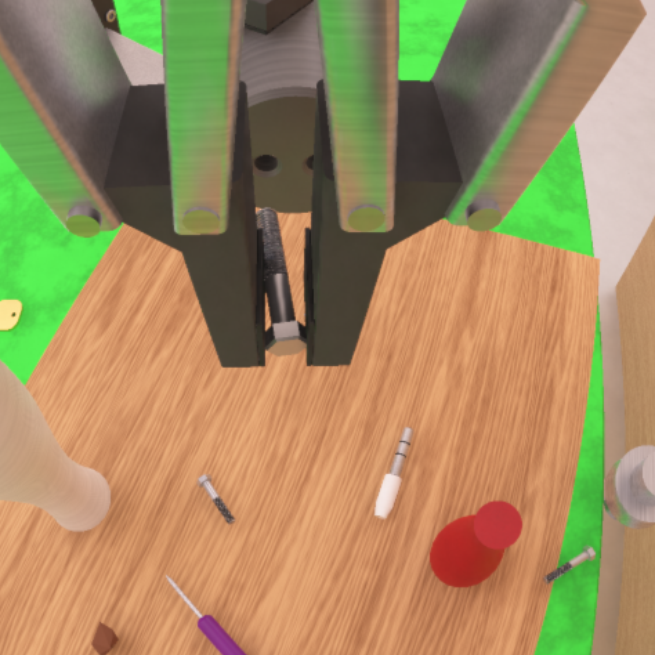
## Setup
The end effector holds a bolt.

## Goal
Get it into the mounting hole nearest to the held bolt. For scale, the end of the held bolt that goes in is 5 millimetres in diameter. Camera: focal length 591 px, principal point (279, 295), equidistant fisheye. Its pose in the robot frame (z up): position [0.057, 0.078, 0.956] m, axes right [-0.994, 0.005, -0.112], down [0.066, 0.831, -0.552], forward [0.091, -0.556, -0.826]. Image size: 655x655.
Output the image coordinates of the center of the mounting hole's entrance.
(266, 166)
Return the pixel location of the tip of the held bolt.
(266, 214)
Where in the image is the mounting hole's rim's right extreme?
(278, 166)
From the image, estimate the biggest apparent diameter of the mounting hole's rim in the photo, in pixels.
24 px
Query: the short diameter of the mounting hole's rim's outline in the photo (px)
17 px
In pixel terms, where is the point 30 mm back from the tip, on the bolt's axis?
(286, 341)
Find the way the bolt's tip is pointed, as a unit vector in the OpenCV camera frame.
[-0.14, -0.86, 0.48]
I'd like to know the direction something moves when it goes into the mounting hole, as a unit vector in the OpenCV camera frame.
[-0.01, -0.84, 0.54]
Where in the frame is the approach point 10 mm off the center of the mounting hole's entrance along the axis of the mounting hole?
(265, 198)
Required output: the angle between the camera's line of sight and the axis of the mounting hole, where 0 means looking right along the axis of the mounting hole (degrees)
45 deg
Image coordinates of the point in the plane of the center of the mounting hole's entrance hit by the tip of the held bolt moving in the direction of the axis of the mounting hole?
(266, 166)
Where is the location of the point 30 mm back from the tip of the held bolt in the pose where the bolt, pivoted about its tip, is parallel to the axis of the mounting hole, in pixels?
(265, 338)
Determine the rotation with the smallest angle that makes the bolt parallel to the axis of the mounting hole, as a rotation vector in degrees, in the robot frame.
[4, 0, -7]
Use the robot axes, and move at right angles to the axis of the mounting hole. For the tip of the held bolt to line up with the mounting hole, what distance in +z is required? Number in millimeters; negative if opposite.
0.0
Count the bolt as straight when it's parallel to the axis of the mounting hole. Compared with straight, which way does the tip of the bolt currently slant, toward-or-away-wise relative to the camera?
Toward the camera
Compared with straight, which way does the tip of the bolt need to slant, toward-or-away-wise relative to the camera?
Away from the camera
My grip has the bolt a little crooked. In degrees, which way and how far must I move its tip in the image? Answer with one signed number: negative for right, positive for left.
-8°
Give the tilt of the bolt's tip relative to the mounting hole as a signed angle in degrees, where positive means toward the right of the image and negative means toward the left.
-8°
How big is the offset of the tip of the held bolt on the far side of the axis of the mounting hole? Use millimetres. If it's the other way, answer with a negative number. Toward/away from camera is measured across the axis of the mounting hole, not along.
-0.1
